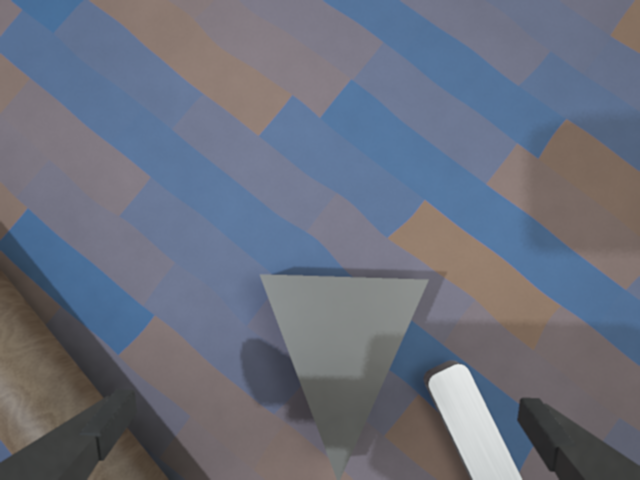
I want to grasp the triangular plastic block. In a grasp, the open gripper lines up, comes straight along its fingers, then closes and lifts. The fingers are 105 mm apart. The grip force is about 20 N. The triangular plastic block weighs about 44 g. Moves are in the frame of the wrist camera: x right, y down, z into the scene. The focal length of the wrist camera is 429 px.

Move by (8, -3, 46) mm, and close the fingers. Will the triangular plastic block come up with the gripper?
Yes.

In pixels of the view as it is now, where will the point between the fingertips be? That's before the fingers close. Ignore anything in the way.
(343, 350)

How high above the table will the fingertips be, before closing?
10 mm

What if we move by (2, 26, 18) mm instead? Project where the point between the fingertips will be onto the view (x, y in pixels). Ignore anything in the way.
(331, 464)

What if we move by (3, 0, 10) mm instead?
(336, 392)

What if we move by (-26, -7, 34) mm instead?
(251, 348)
